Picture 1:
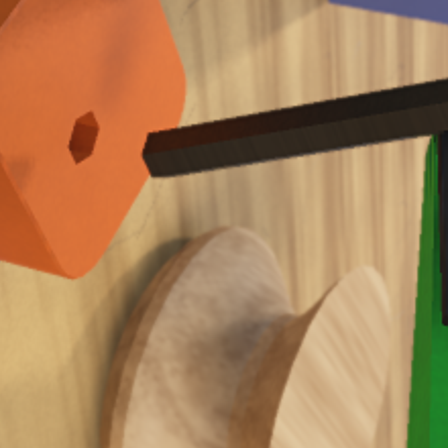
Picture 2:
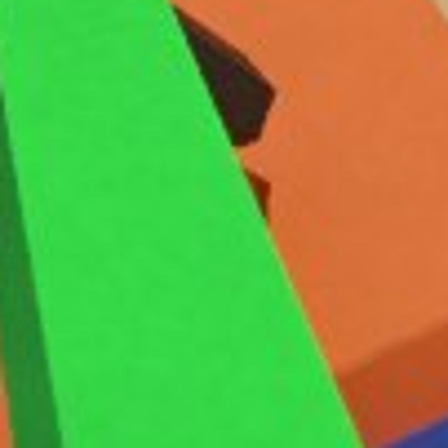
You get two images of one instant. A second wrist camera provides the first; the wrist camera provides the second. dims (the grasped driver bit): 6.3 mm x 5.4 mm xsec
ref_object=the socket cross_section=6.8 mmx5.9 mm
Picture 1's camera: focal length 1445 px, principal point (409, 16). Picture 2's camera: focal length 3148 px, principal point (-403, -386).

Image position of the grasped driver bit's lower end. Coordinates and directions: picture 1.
(156, 155)

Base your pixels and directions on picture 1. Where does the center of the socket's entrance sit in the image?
(84, 137)

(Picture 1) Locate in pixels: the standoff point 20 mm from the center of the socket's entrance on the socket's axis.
(232, 171)

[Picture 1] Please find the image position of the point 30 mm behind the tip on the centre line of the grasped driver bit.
(363, 120)

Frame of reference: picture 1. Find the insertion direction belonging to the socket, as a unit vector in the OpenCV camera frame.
[-0.93, -0.17, 0.33]

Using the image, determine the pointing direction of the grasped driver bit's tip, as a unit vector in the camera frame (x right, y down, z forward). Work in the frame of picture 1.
[-0.84, 0.18, 0.51]

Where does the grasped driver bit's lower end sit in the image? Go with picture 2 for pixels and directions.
(231, 107)

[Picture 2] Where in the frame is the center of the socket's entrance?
(218, 206)

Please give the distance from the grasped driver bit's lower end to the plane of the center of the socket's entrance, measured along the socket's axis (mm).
8.6 mm

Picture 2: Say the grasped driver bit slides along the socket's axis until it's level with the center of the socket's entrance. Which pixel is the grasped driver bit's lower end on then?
(245, 170)

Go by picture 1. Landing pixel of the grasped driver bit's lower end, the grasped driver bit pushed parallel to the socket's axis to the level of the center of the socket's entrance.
(95, 141)

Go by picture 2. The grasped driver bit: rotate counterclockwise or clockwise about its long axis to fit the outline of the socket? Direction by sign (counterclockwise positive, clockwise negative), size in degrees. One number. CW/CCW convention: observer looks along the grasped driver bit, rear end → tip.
20

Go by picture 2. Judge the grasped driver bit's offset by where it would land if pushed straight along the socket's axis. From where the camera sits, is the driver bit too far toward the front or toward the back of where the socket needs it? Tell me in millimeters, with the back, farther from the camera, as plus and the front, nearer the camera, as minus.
+1.9 mm

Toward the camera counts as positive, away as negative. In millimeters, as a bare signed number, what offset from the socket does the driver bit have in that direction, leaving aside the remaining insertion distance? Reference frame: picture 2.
-1.9

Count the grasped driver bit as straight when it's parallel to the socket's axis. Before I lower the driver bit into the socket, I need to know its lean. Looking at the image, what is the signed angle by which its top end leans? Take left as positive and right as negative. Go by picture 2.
23°

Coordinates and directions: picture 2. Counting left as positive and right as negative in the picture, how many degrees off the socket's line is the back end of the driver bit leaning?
23°

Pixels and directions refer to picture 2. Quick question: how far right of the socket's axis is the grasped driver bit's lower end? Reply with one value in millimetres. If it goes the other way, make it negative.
2.0

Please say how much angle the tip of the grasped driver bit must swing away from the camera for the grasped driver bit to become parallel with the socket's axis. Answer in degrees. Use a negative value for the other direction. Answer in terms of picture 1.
-16
